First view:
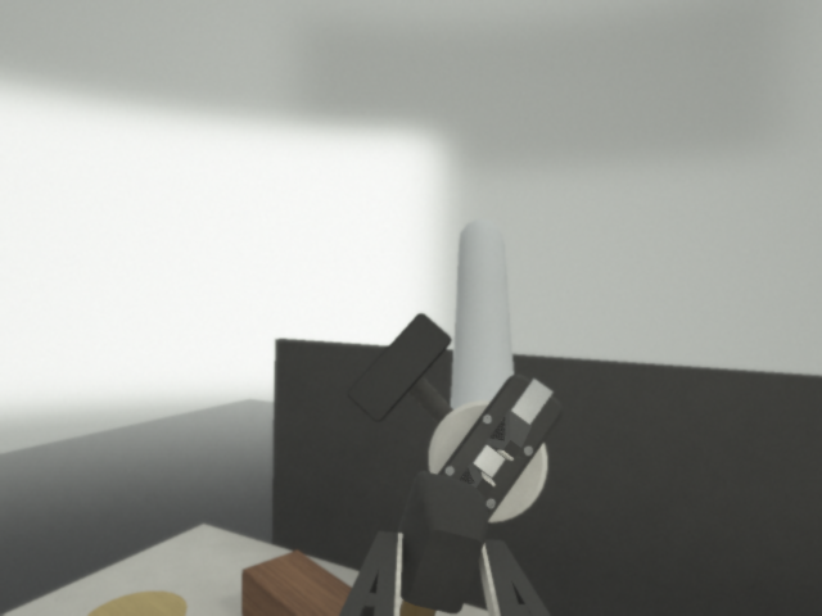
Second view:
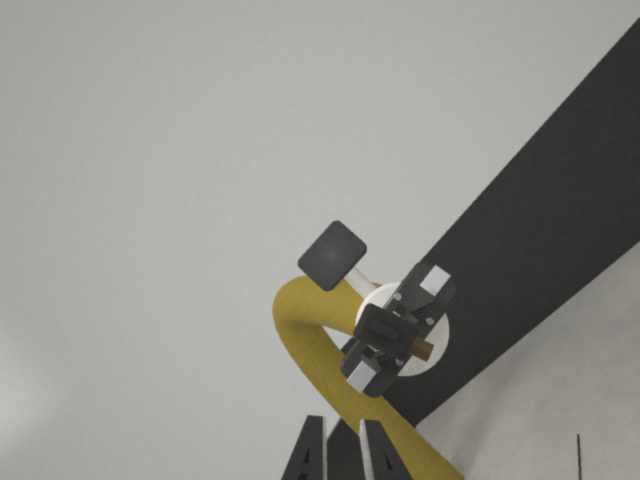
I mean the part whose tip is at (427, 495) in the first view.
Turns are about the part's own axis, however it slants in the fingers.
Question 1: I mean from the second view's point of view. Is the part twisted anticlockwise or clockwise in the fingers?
Anticlockwise

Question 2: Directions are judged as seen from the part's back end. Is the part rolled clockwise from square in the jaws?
Yes

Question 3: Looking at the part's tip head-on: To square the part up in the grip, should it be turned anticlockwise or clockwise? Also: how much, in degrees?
Clockwise, 13 deg

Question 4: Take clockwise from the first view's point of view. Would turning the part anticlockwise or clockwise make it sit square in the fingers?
Anticlockwise

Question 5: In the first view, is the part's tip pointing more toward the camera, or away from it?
Away
